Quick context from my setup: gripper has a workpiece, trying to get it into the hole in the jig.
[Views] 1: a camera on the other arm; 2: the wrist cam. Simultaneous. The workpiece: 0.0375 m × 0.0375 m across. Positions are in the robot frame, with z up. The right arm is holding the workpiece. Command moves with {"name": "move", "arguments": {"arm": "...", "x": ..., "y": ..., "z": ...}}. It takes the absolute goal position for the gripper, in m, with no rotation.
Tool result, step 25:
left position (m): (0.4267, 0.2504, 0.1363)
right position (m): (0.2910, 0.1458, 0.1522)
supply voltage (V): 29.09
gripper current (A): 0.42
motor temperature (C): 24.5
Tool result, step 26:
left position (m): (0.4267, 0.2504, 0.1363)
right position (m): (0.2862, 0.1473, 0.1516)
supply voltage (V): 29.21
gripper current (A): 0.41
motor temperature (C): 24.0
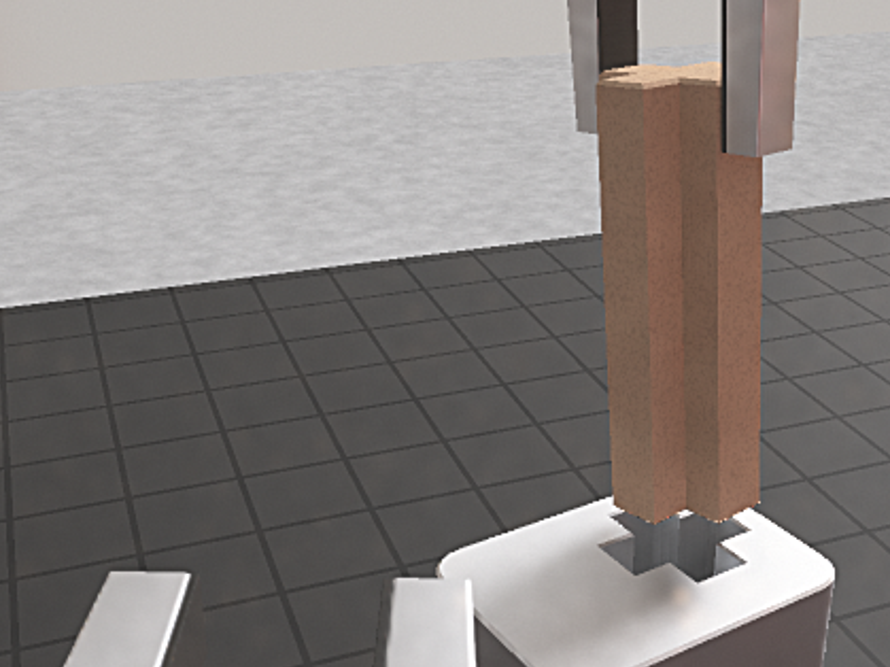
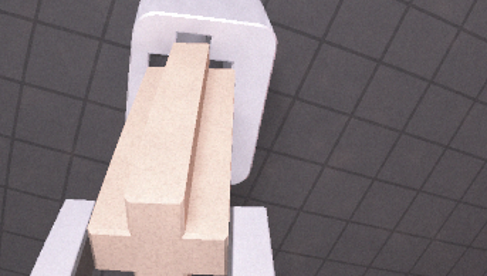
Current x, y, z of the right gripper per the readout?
(0.2862, 0.1473, 0.1516)
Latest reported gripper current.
0.41 A
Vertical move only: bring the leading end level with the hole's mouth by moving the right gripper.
{"name": "move", "arguments": {"arm": "right", "x": 0.2862, "y": 0.1473, "z": 0.1383}}
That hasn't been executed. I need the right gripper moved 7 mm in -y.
{"name": "move", "arguments": {"arm": "right", "x": 0.2862, "y": 0.1403, "z": 0.1516}}
